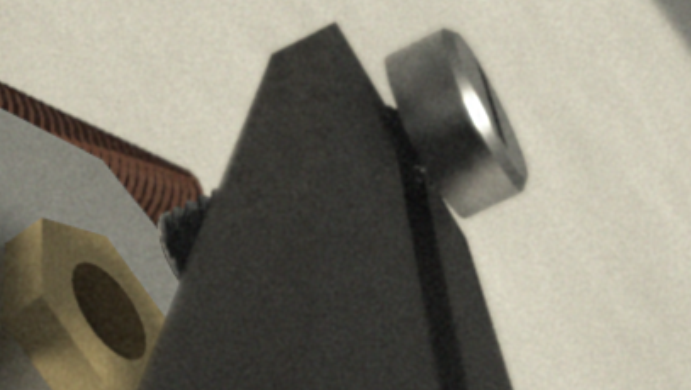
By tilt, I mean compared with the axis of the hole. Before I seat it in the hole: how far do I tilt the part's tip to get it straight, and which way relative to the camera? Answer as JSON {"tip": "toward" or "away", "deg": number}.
{"tip": "away", "deg": 3}
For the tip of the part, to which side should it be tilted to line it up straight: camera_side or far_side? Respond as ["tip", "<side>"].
["tip", "far_side"]
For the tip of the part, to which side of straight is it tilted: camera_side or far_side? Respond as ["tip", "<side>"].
["tip", "camera_side"]
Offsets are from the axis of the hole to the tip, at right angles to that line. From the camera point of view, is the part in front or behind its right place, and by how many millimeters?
In front, 0.6 mm
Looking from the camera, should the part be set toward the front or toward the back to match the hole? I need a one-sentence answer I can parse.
It should be set toward the back.
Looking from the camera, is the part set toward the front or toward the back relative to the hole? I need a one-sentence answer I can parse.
It is set toward the front.
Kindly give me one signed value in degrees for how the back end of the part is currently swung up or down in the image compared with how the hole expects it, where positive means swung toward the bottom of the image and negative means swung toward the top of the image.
+8°
